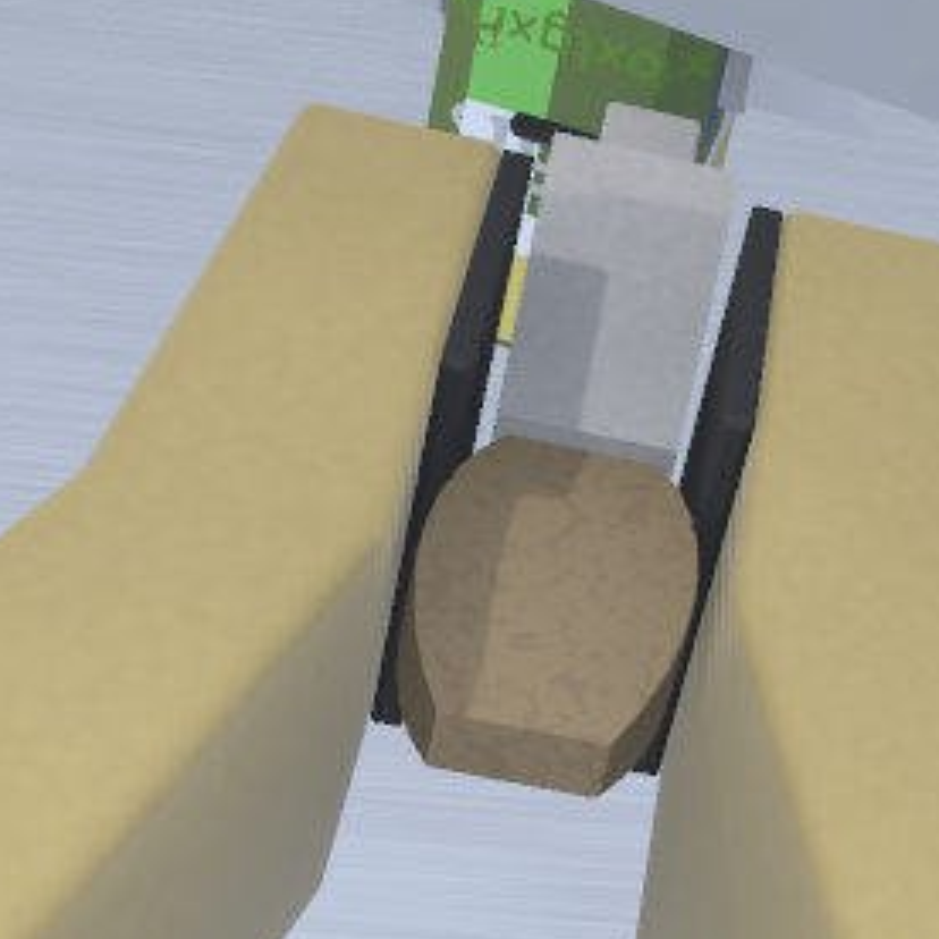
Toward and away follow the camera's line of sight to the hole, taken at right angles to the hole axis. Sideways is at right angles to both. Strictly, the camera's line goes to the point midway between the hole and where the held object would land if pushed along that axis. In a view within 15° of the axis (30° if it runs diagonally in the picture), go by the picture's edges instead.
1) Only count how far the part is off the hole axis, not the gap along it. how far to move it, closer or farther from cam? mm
farther, 4 mm

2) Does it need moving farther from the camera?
Yes.

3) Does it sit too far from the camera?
No.

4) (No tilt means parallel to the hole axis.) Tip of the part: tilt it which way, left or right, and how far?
8° to the right

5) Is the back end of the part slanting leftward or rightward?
It slants rightward.

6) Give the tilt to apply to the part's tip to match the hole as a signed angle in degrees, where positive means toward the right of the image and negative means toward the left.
+8°

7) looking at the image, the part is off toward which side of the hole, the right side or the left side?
the right side

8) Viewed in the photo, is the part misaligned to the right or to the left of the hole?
Right
